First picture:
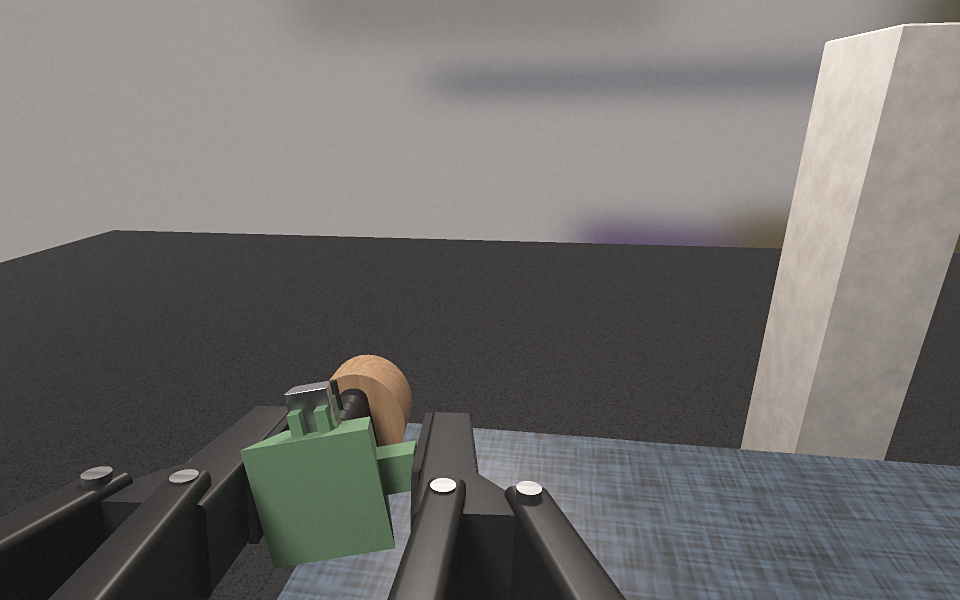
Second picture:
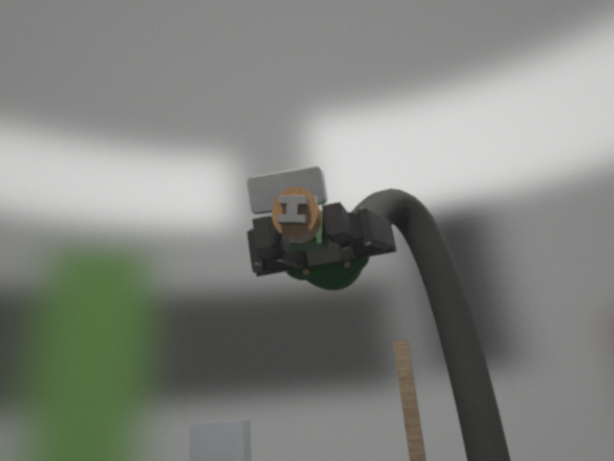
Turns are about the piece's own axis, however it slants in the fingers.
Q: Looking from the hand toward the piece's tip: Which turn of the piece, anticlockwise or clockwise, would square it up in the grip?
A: Clockwise
